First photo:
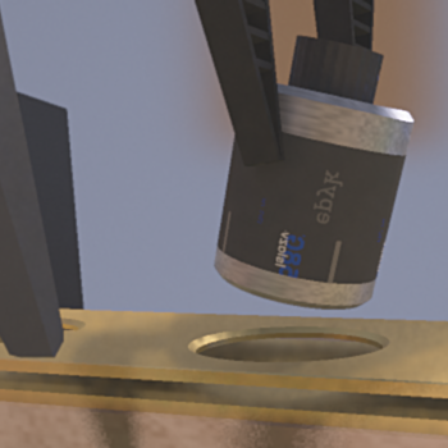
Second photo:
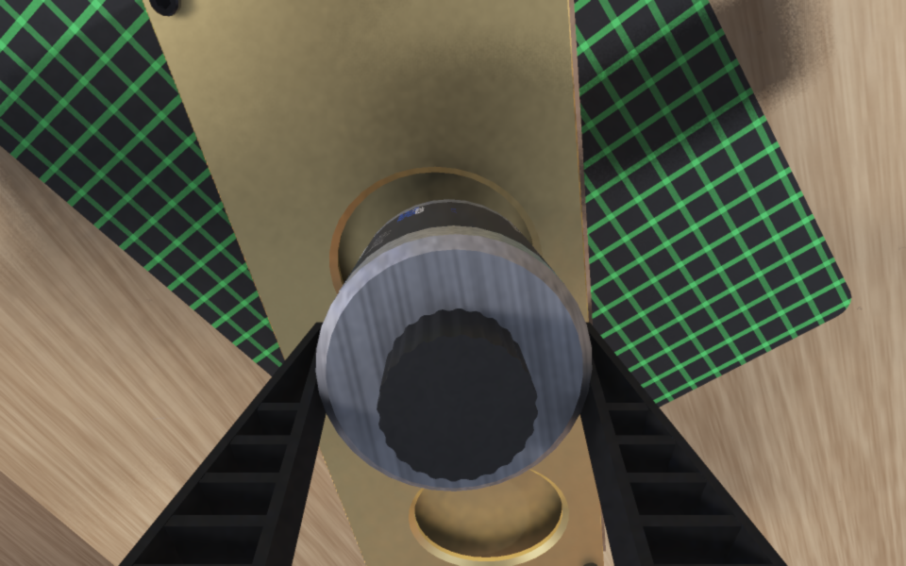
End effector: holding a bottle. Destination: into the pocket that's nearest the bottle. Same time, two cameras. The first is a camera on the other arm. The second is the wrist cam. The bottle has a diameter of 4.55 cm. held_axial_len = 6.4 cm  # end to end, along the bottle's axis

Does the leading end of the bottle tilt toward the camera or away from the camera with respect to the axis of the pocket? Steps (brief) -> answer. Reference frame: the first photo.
If it were straight, the bottle would be seen about 84° from end-on
It's seen about 76° from end-on
Its back end leans 84 - 76 = 8° toward the camera, so its leading end points away from the camera
Final answer: Away
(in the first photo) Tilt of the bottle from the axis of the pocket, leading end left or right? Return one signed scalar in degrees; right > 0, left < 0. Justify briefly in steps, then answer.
Leading end at [292, 285]
50 mm back along its center line: [329, 102]
If it were straight, that would be at [288, 99]
The difference has a component of 40.1 px right
At about 3.77 px/mm, that's 40.1 / 3.77 = 10.6 mm
Its back end leans asin(10.6 / 50) = 12° that way, so its leading end points left
Final answer: -12
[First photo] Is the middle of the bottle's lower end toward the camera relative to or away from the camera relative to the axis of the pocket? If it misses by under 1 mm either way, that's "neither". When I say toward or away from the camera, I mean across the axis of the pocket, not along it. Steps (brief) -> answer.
The first photo: leading end at [292, 285], pocket at [289, 342]
The second photo: leading end at [448, 290], pocket at [436, 269]
Let g be the gap along the axis, d the offset away from the first photo's camera, and s the offset to the right in the first photo
s ≈ 1.3 mm
In the first photo it looks 16.1 mm out along the axis: 0.98 g + 0.18 d = 16.1
In the second photo it looks 3.4 mm across the axis (right is positive): -0.83 d - 0.55 s = 3.4
Solving: g = 17.3 mm, d = -5.0 mm
Final answer: Toward
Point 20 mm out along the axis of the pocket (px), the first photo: [287, 274]
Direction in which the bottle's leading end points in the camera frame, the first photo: [-0.20, 0.92, 0.34]
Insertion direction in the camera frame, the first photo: [0.01, 0.98, 0.21]
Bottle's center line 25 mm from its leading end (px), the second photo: [451, 322]
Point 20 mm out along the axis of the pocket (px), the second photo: [434, 308]
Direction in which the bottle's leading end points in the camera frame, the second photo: [-0.03, -0.25, 0.97]
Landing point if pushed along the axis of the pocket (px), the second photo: [449, 258]
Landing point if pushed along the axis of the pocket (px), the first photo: [294, 344]
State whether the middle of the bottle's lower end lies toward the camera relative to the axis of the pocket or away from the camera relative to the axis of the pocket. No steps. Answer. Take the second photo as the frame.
Toward
